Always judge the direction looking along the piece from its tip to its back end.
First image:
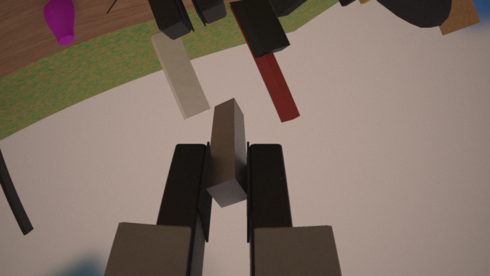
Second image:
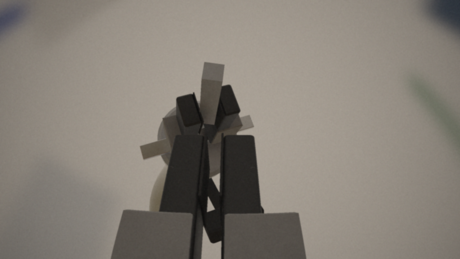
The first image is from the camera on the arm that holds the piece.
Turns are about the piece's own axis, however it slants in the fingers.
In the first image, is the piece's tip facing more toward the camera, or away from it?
Away

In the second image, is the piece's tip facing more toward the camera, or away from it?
Toward

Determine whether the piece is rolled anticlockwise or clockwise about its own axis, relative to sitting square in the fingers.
Clockwise
